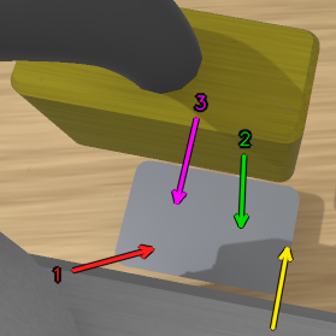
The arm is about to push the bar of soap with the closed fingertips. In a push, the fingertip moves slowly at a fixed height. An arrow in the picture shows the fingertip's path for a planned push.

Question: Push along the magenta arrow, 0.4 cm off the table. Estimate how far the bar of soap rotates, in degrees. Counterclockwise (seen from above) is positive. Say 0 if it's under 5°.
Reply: 18
